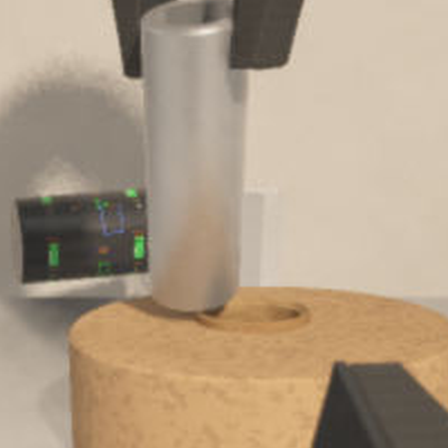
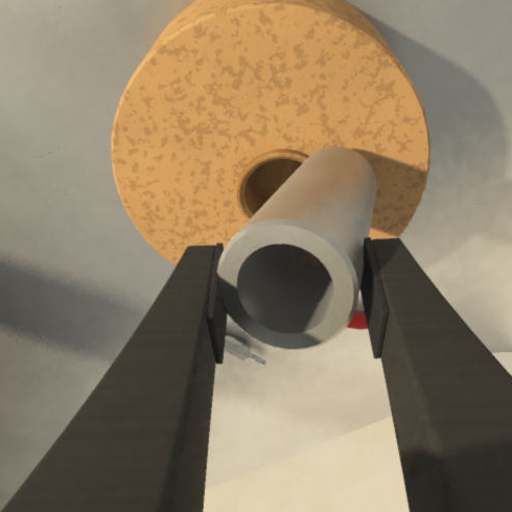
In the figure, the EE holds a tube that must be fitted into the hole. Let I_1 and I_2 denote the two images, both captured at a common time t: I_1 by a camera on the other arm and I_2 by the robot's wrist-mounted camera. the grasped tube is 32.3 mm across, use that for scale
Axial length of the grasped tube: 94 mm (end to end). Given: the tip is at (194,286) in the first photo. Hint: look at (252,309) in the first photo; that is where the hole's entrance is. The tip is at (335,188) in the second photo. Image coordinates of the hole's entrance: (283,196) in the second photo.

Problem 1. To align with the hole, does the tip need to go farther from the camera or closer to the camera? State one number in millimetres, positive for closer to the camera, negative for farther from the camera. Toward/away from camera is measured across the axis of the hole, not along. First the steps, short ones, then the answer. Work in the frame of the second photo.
The second photo: tip at (335,188), hole at (283,196)
The first photo: tip at (194,286), hole at (252,309)
Let g be the gap along the axis, d the offset away from the second photo's camera, and s the offset to the right in the second photo
s ≈ 21.5 mm
In the second photo it looks -2.8 mm out along the axis: 0.52 g + 0.85 d - 0.09 s = -2.8
In the first photo it looks 8.5 mm out along the axis: 0.97 g + 0.19 d + 0.12 s = 8.5
Solving: g = 7.2 mm, d = -5.4 mm
So: -5.4
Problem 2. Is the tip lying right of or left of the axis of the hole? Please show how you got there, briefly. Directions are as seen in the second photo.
Tip at (335,188), hole at (283,196)
Gap along the axis ≈ 7.2 mm
Pushed straight in, it lands at (333,179)
Its miss has a component of 52.0 px right
Scale that way ≈ 2.42 px/mm
Offset = 52.0 / 2.42 = 21.5 mm
So: Right
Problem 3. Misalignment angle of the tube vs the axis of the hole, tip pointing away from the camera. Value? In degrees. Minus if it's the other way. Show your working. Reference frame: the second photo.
Tip at (335,188)
50 mm back along its center line: (315,227)
If it were straight, that would be at (351,268)
The difference has a component of 38.1 px closer to the camera
At about 2.55 px/mm, that's 38.1 / 2.55 = 14.9 mm
Its rear end leans asin(14.9 / 50) = 17° that way, so its tip points farther from the camera
So: 17
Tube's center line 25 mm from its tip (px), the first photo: (194,225)
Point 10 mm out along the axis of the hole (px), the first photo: (254,281)
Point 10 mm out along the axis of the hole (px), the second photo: (283,209)
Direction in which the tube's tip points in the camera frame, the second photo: [0.22, -0.42, 0.88]
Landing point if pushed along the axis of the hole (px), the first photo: (193,305)
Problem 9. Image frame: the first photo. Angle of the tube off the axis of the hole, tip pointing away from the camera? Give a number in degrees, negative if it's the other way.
21
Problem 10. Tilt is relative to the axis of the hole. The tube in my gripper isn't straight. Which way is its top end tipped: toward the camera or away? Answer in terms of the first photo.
Toward the camera.
